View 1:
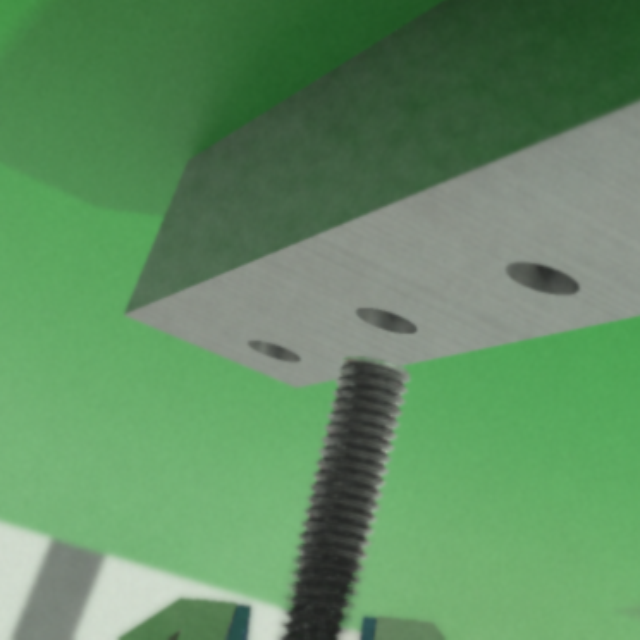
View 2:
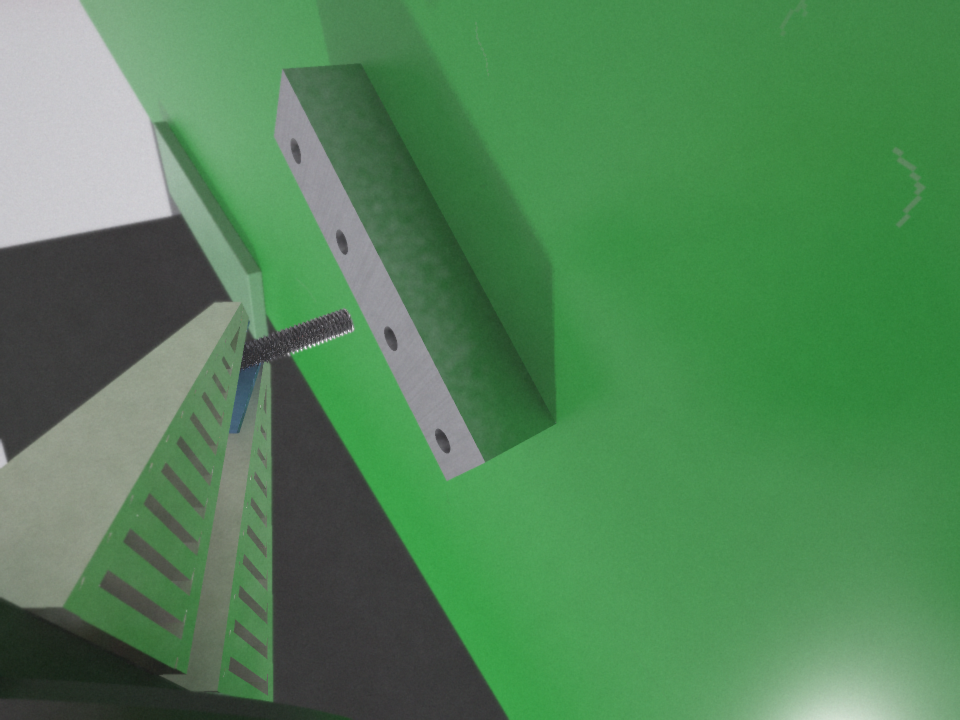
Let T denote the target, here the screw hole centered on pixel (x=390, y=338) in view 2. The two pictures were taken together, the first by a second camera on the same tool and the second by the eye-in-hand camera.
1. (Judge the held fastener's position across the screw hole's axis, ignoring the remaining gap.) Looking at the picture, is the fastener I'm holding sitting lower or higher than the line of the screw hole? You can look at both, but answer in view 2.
higher
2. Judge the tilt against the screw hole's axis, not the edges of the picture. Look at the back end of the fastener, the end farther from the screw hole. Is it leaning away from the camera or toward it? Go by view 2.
Away
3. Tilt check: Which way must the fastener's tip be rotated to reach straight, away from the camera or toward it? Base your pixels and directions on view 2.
The tip must be rotated 5° away from the camera.
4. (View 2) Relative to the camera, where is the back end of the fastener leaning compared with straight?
Away from the camera
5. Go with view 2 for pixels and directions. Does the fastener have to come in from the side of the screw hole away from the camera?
No
